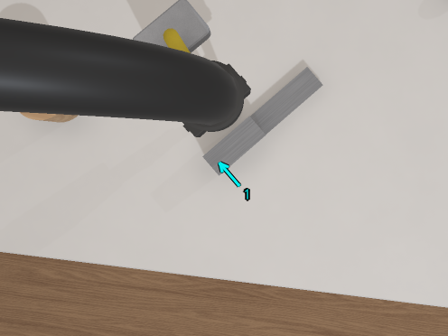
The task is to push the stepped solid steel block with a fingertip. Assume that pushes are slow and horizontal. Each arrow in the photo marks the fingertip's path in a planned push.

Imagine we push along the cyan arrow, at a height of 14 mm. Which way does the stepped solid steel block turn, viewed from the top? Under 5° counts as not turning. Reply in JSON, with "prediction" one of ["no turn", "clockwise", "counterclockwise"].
{"prediction": "clockwise"}
